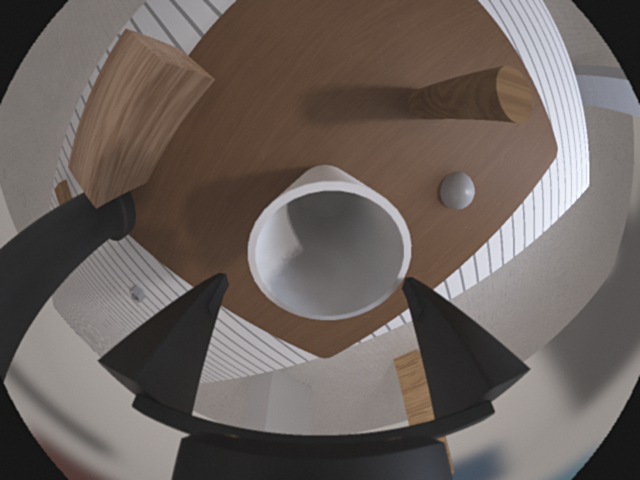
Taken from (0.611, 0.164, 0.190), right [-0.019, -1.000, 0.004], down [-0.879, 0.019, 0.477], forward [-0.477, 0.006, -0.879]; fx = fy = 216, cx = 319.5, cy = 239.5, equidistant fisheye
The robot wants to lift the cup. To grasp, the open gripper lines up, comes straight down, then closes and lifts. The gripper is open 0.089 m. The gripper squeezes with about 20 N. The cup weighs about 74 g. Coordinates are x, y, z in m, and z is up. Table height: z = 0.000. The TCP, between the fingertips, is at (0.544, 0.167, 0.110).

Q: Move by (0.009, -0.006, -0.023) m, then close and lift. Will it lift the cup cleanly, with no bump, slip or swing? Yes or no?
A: Yes

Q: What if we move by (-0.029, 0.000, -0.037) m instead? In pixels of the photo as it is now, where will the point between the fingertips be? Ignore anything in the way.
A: (317, 280)

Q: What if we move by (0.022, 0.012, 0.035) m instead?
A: (270, 300)
